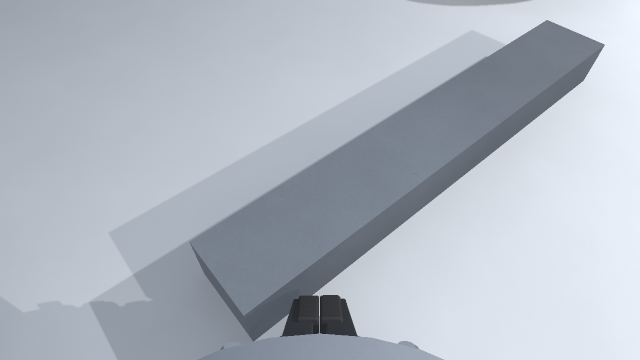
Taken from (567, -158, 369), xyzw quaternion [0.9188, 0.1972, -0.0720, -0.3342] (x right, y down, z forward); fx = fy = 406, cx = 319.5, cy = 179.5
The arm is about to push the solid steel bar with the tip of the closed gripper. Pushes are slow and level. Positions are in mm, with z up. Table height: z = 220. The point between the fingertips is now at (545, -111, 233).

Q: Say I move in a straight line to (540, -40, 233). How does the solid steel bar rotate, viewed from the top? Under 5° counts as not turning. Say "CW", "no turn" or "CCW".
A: CW

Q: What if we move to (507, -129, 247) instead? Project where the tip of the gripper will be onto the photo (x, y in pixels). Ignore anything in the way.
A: (183, 308)

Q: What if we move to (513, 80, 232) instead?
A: (397, 29)
